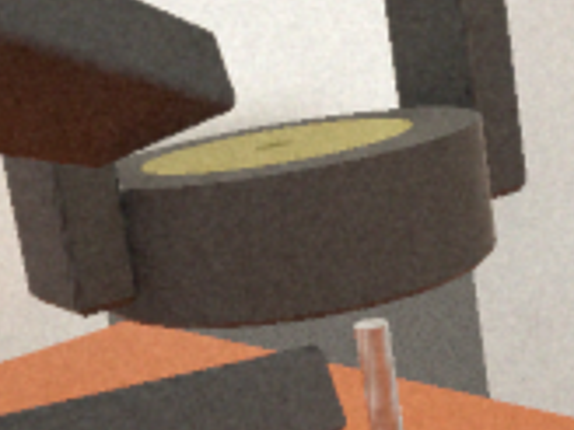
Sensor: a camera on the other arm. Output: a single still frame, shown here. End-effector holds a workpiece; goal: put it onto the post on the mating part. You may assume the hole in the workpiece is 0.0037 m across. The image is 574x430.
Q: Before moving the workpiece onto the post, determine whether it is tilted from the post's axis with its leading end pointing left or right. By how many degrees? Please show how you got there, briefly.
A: Leading end at (294, 271)
10 mm back along its center line: (279, 175)
If it were straight, that would be at (279, 175)
The difference has a component of 0.0 px right
At about 10.09 px/mm, that's 0.0 / 10.09 = 0.0 mm
Its tail end leans asin(0.0 / 10) = 0° that way
So: 0 degrees

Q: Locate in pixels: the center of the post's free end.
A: (371, 323)

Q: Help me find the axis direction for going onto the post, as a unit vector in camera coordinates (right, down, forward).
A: [0.17, 0.97, 0.19]

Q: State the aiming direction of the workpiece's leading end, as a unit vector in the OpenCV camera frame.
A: [0.17, 0.97, 0.19]

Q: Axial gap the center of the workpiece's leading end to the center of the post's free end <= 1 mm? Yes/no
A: No

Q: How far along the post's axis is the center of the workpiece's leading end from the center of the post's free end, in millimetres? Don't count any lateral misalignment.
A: 7.1 mm

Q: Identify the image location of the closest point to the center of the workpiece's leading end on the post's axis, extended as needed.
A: (361, 257)

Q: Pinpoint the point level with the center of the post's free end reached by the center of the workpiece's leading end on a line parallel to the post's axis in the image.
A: (305, 338)
